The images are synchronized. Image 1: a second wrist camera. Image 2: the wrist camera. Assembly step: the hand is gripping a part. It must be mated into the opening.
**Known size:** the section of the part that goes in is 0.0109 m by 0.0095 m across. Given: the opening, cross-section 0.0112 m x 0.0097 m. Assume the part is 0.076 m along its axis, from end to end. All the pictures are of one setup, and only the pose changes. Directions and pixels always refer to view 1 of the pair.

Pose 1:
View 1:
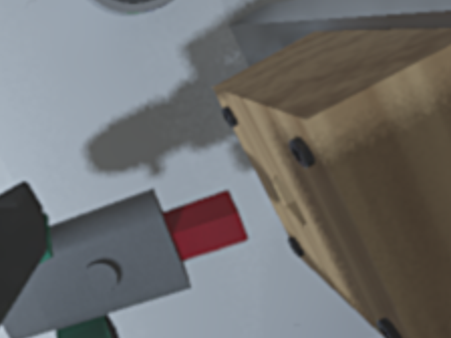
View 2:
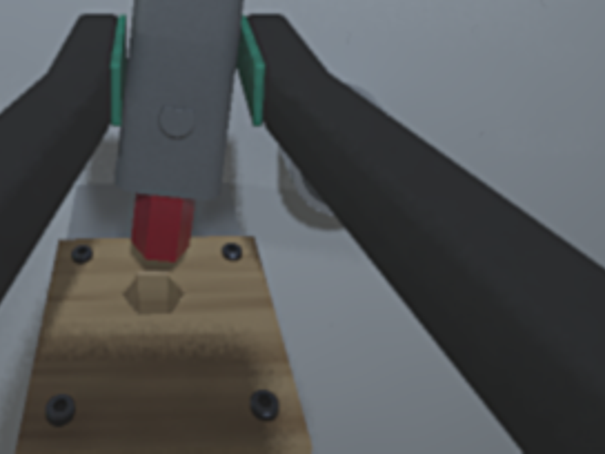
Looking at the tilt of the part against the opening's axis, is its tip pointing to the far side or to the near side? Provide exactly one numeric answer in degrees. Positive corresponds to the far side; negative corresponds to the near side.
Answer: -2
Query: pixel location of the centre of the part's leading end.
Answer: [238, 215]
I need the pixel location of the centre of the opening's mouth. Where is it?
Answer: [288, 200]
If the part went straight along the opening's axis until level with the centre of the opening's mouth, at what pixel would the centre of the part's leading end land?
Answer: [283, 193]

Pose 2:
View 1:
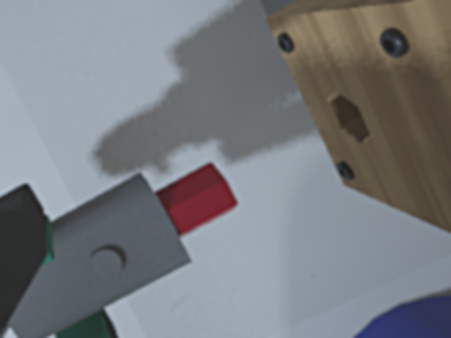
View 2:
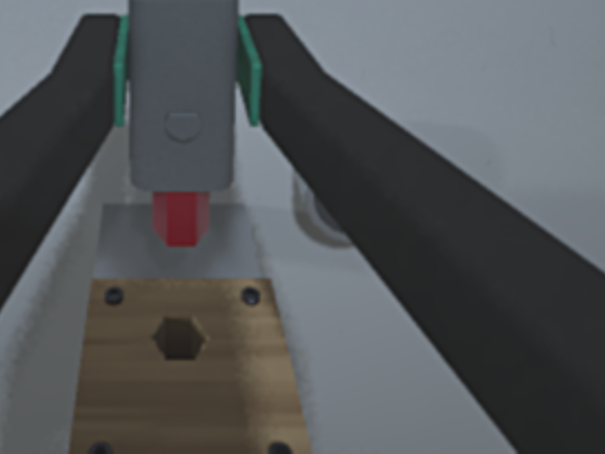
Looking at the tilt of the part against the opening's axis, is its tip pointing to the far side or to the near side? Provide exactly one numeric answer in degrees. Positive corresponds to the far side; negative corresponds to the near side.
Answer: 0
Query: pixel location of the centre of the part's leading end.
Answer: [223, 184]
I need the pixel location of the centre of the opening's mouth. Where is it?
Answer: [348, 117]
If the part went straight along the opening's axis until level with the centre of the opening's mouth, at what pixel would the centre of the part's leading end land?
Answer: [348, 117]

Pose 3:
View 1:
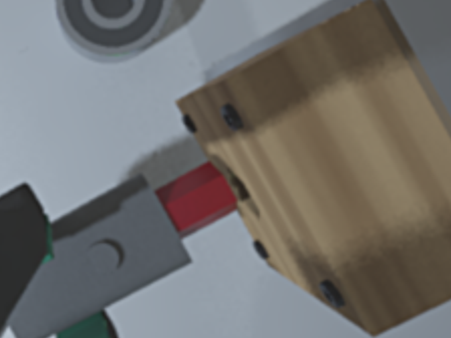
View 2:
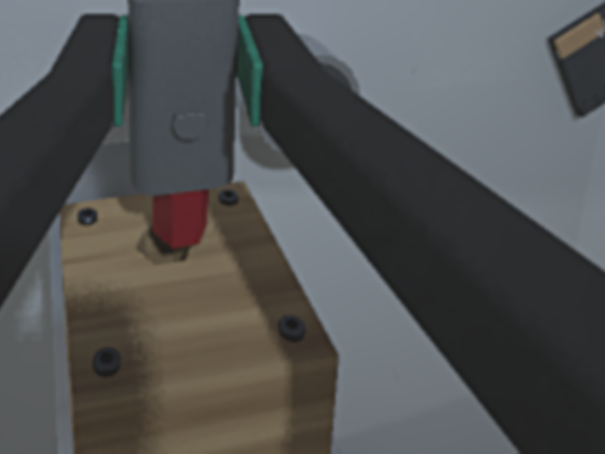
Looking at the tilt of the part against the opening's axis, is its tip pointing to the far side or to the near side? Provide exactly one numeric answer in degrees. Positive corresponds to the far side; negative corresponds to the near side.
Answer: 0
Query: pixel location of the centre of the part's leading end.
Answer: [223, 184]
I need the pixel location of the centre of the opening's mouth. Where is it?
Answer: [243, 194]
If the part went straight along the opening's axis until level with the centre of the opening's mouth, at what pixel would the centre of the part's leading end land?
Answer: [234, 179]
